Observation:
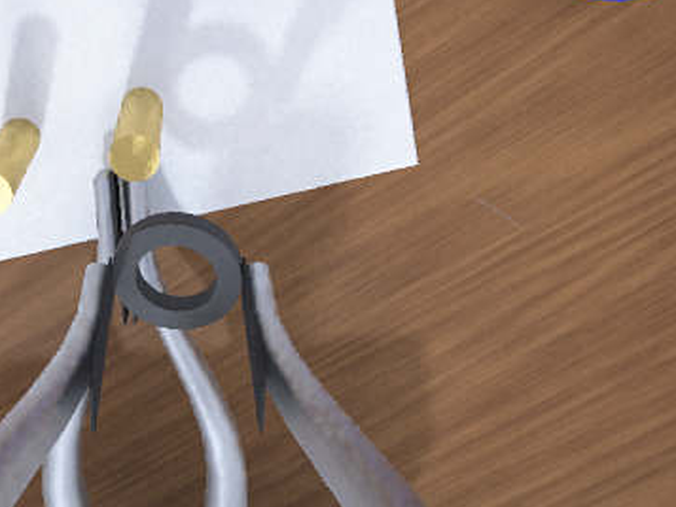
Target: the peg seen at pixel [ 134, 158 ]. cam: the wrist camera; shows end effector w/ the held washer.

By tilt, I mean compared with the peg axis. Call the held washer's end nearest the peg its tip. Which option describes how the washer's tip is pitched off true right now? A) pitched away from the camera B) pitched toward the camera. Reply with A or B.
B

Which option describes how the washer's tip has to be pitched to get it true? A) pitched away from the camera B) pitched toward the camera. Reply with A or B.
A

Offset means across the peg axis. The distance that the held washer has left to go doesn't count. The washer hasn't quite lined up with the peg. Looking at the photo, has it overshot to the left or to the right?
It has overshot to the right.

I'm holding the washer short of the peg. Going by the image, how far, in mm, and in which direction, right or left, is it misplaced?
11 mm, right

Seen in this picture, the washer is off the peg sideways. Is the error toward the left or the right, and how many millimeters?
Toward the right, 11 mm

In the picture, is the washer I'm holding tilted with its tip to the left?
No

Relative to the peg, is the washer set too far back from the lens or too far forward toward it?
Too far back from the lens, 24 mm.

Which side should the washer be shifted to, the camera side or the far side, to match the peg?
The camera side, 24 mm.

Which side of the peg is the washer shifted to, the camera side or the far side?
The far side, 24 mm.
